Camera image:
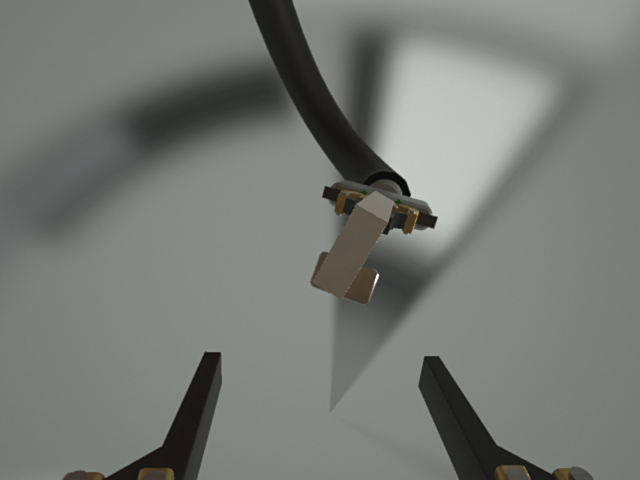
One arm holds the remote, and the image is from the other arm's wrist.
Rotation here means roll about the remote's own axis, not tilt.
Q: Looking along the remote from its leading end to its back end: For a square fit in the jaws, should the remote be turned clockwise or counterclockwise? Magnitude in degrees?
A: counterclockwise, 14 degrees
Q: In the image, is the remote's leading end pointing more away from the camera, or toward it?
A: toward
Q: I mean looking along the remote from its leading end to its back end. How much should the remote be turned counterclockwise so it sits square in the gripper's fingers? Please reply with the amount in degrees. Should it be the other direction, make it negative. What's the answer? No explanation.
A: +14
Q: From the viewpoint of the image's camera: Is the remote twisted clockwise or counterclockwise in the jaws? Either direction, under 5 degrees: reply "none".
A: clockwise
